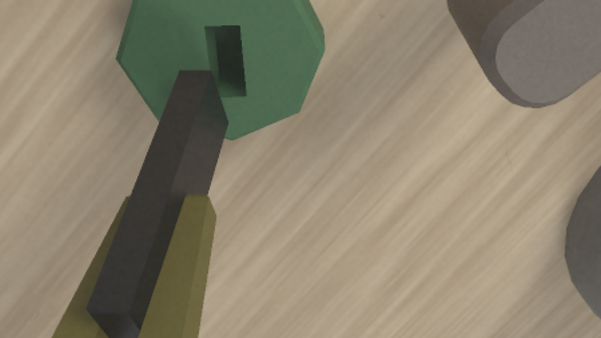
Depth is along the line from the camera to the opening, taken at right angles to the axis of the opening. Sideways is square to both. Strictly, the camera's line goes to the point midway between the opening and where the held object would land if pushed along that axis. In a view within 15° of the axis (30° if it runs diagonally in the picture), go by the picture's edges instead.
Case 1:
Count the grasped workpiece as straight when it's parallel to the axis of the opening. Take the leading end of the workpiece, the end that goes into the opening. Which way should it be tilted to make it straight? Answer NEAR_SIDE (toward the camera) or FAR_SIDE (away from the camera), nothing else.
FAR_SIDE
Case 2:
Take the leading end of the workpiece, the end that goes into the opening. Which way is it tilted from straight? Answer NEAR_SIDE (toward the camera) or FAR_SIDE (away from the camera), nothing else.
NEAR_SIDE
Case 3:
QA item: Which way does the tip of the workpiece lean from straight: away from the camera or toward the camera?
The tip leans 21° toward the camera.
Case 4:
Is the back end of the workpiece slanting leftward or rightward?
It slants leftward.
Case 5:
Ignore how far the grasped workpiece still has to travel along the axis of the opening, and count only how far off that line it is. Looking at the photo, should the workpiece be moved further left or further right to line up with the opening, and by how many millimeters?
Further right, 2.4 mm
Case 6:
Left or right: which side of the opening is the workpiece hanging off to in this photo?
left
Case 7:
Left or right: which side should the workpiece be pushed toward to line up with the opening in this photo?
right
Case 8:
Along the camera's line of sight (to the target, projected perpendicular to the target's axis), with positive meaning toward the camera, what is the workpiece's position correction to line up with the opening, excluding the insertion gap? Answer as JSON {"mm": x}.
{"mm": 6.8}
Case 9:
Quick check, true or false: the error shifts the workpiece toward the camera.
False
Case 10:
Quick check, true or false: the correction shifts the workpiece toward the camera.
True
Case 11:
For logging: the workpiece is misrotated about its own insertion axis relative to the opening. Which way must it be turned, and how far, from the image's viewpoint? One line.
clockwise 3 degrees
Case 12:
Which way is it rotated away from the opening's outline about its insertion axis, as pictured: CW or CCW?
CCW
